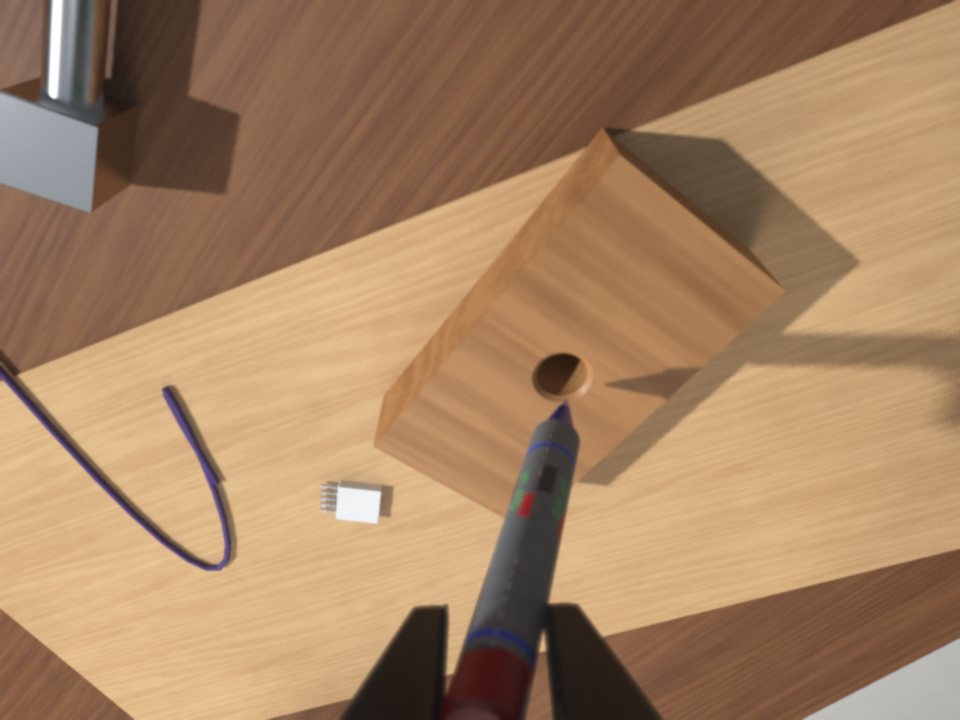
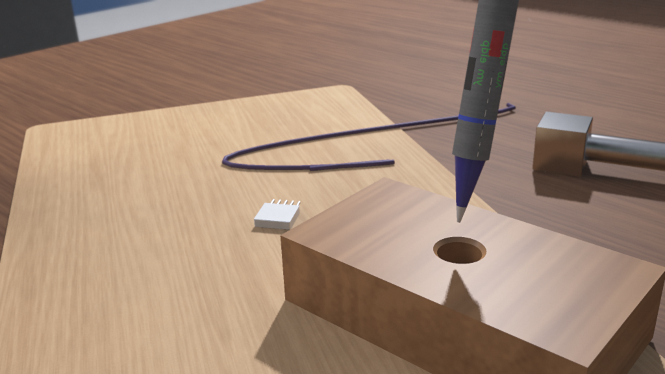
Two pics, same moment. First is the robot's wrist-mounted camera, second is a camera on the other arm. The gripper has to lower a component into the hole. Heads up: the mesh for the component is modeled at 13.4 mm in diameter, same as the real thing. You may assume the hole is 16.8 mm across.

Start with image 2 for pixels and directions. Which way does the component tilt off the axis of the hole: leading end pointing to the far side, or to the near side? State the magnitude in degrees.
Near side, 14 degrees
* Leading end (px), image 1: (566,401)
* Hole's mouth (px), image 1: (562,377)
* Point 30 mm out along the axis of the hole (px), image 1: (573,435)
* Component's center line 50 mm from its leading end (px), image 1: (542,490)
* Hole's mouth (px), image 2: (459,249)
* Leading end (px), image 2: (458,222)
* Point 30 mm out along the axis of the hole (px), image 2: (463,177)
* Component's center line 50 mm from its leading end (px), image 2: (483,87)
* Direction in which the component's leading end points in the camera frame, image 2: [-0.13, 0.97, 0.23]
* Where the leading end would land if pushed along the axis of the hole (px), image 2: (457,249)
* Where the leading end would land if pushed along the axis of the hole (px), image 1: (562,379)
